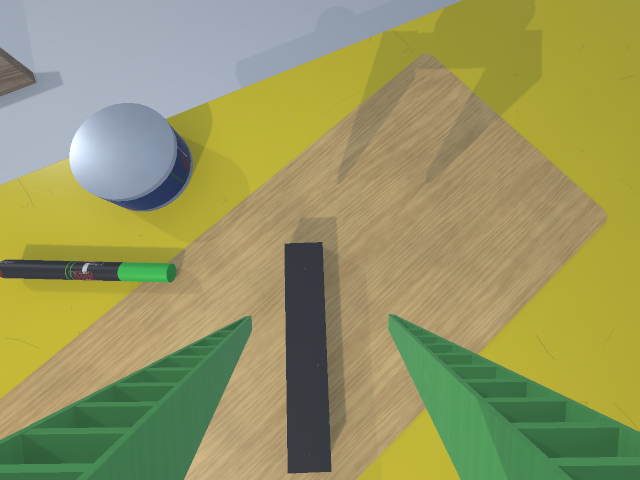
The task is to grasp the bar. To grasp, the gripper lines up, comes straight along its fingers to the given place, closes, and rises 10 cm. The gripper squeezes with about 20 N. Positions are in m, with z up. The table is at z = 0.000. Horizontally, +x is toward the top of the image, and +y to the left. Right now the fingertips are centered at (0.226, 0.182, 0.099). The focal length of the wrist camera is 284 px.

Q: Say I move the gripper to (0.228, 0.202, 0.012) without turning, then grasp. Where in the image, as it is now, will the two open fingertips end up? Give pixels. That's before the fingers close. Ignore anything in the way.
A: (252, 308) and (338, 307)

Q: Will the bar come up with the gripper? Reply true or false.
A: true
